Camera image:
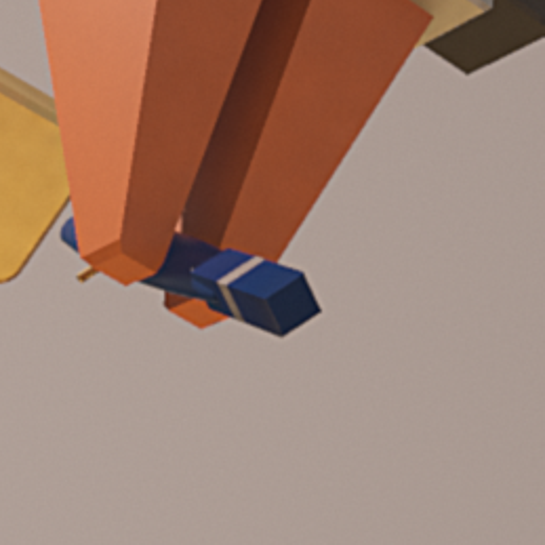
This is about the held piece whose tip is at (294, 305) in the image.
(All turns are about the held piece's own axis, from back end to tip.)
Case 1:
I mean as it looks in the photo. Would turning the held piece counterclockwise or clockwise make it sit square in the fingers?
counterclockwise

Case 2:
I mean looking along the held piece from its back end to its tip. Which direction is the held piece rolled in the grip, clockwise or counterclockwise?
counterclockwise
